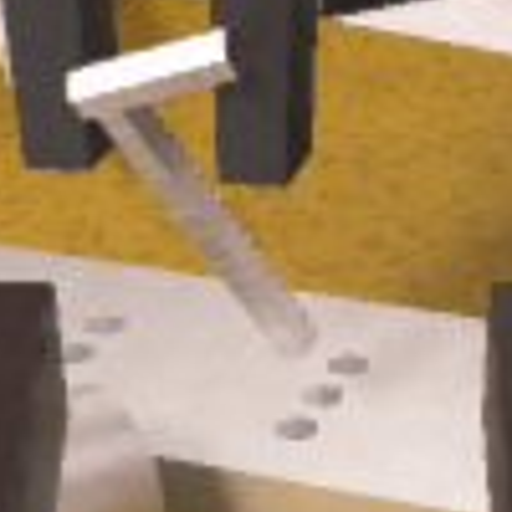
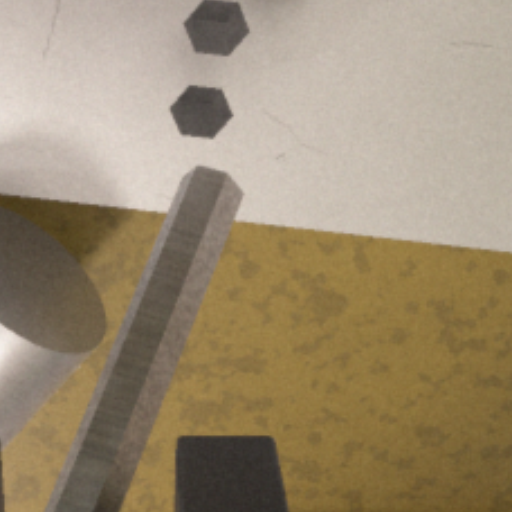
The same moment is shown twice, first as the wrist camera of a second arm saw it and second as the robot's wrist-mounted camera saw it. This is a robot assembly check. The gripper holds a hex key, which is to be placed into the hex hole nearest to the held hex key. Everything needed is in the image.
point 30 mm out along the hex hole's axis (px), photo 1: (290, 201)
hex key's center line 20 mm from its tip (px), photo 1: (219, 236)
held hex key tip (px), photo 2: (214, 182)
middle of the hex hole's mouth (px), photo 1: (296, 428)
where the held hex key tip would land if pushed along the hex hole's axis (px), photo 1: (301, 431)

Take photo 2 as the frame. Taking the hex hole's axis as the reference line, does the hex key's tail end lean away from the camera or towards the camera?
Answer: away
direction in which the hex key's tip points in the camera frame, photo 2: [0.34, -0.86, 0.39]
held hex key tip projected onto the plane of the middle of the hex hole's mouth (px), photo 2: (209, 117)

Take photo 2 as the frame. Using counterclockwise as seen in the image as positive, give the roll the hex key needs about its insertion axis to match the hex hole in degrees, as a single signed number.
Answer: -8

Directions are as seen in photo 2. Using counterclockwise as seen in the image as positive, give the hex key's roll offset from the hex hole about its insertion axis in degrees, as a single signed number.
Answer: 8
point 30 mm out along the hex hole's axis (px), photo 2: (214, 290)
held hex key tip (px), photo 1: (299, 343)
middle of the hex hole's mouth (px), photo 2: (201, 112)

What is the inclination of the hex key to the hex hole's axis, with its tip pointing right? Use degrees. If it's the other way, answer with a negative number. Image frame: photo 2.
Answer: 22
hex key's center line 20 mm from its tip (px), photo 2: (139, 368)

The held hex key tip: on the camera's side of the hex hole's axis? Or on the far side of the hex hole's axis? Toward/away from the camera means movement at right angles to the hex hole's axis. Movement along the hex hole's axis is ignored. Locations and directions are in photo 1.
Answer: camera's side

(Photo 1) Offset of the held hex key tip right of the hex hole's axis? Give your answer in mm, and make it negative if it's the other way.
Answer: 0.6

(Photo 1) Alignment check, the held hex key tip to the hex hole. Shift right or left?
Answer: left
